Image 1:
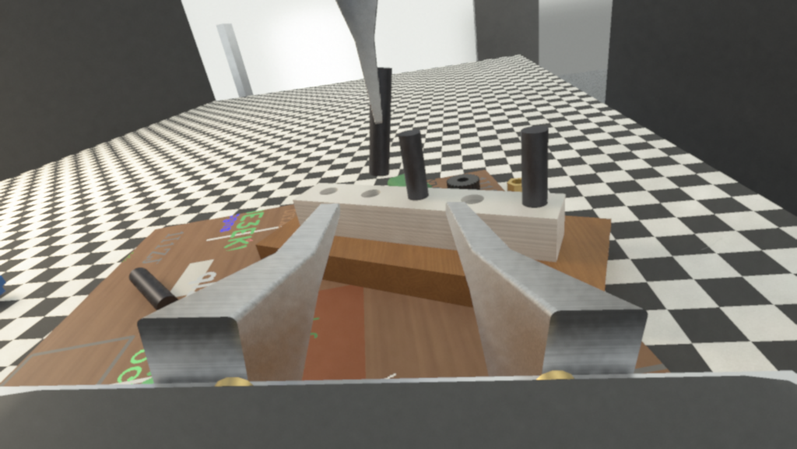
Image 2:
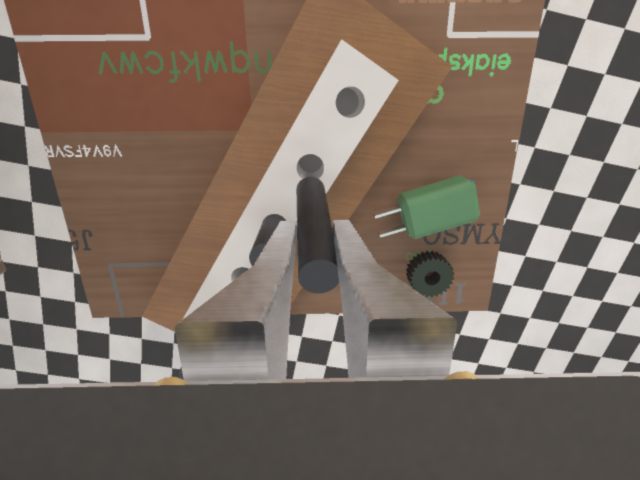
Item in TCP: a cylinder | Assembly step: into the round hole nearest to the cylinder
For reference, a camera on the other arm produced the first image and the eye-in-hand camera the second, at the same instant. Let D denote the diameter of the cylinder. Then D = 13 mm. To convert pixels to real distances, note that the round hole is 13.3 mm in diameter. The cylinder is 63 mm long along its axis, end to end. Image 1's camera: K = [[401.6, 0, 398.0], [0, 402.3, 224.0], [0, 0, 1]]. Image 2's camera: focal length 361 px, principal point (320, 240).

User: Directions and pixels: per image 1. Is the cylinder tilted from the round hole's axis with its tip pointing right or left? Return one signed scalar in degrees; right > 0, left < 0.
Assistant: -11
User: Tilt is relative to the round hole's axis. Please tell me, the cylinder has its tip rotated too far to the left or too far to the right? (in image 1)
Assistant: Too far to the left.
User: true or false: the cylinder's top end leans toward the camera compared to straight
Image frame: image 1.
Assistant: false
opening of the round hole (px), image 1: (370, 193)
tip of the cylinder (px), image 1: (379, 173)
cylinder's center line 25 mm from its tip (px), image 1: (379, 134)
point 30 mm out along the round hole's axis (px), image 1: (361, 149)
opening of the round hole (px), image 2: (310, 168)
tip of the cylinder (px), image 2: (310, 190)
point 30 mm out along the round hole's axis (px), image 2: (309, 181)
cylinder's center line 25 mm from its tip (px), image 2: (313, 216)
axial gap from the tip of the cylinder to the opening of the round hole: 12.3 mm
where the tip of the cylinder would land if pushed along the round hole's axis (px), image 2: (310, 184)
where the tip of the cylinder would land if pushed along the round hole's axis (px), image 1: (382, 191)
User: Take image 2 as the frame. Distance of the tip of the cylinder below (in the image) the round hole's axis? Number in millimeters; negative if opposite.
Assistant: 7.7
